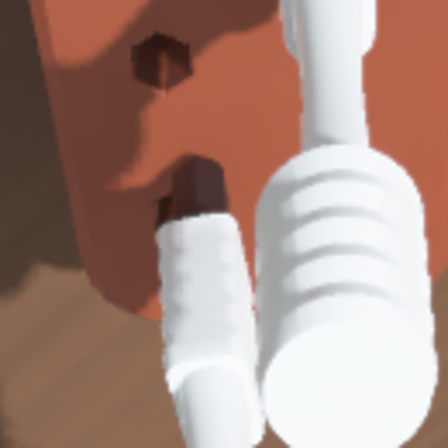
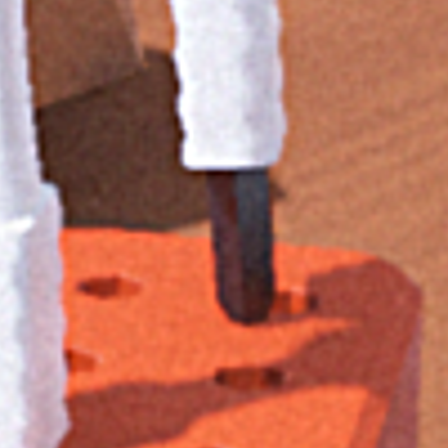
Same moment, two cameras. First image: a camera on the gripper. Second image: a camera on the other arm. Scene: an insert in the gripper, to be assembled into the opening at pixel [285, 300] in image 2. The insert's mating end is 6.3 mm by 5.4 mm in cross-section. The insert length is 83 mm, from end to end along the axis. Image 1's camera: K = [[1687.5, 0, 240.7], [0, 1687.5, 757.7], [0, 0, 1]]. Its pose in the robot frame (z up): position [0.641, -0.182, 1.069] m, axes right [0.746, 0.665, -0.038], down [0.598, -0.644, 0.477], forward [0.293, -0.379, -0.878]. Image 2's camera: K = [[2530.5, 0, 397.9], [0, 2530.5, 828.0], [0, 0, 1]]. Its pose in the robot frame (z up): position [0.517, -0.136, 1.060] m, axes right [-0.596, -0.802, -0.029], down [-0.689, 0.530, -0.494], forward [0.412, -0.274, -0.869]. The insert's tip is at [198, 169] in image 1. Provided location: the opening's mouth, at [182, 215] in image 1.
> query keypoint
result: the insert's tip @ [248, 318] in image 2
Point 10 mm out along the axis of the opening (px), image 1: [180, 277]
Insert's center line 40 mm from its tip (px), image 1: [217, 431]
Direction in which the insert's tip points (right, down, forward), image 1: [-0.06, -0.81, 0.59]
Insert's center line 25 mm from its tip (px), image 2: [229, 44]
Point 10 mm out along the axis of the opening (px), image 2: [287, 195]
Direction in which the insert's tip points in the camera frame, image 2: [0.03, 0.83, 0.56]
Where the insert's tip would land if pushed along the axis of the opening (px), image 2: [248, 321]
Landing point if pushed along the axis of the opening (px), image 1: [198, 167]
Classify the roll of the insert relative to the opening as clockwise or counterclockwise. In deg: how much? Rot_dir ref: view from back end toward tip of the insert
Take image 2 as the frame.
Counterclockwise, 6 degrees
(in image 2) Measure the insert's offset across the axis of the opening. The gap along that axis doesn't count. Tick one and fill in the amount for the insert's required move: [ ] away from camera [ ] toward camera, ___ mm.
Away from camera, 5.5 mm
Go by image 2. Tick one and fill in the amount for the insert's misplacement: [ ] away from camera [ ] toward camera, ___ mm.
Toward camera, 5.5 mm
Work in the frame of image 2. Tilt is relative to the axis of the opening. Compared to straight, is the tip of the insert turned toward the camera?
No
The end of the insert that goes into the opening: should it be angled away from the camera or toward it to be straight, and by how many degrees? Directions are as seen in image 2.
Toward the camera, 2°
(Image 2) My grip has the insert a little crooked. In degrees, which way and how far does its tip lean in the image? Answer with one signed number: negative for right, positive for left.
-4°
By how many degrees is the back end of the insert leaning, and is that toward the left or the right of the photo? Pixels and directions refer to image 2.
4°, toward the left.
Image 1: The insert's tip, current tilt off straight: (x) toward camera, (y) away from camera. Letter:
y
